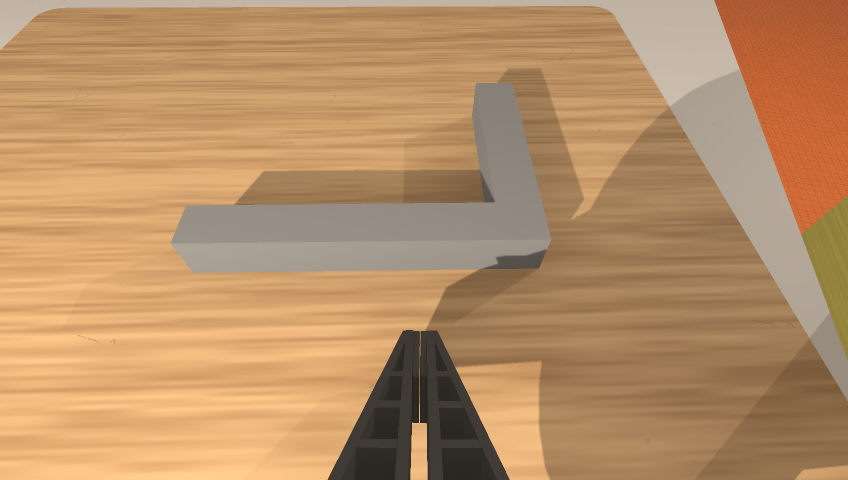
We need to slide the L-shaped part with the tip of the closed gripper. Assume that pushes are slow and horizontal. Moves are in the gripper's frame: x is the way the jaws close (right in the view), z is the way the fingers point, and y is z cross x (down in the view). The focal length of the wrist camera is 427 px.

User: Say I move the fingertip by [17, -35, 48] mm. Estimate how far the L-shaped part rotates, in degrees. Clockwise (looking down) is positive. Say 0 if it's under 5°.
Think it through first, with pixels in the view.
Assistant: The push goes from [419, 351] to [459, 218].
In the view, it goes mostly up.
The center of mass is at [421, 202].
The push's line passes right of the center of mass.
Pushing up, right of the center of mass, turns it counterclockwise.
Answer: -10

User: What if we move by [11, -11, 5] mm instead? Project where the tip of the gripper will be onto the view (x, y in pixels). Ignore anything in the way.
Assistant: [450, 318]

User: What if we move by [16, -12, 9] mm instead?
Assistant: [465, 310]
